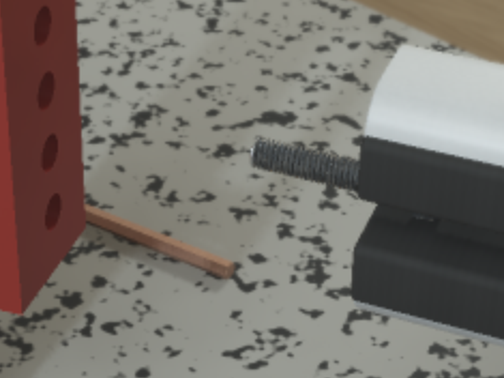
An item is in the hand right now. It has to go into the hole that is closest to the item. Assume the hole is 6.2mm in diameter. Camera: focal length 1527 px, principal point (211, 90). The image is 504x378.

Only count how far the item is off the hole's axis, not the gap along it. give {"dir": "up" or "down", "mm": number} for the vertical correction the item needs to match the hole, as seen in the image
{"dir": "up", "mm": 3.4}
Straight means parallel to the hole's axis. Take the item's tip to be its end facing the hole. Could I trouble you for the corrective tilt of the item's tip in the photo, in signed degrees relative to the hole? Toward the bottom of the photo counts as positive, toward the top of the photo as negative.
+3°
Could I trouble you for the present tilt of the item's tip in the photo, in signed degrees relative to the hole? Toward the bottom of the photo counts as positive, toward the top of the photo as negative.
-3°
